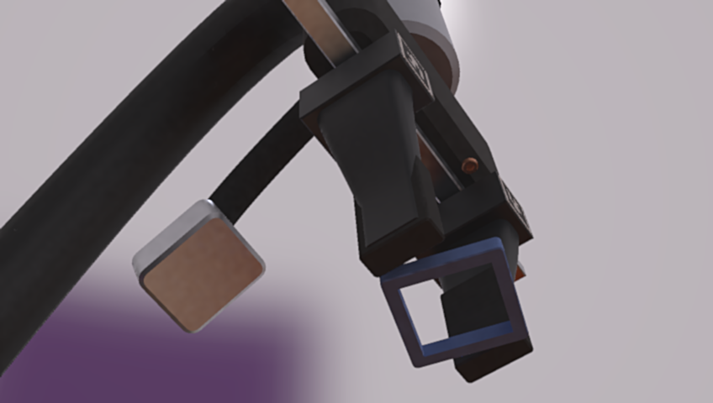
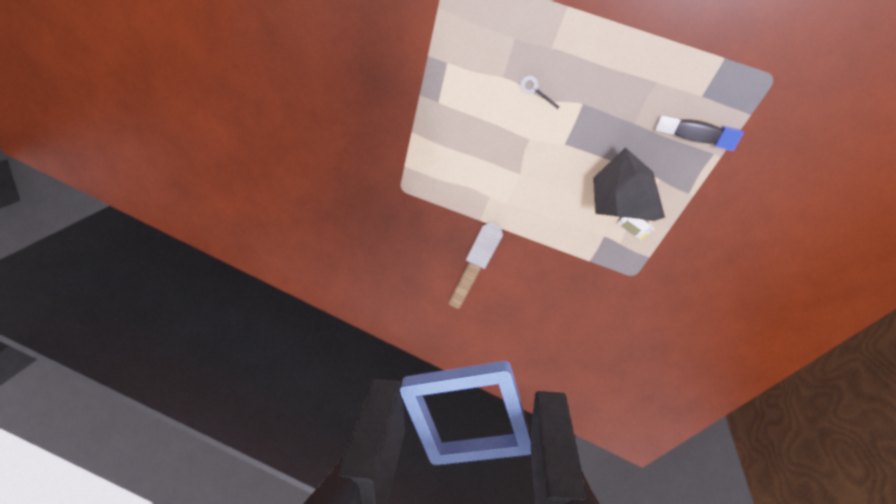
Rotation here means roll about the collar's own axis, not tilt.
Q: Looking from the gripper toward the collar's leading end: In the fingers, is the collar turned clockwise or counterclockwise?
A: counterclockwise
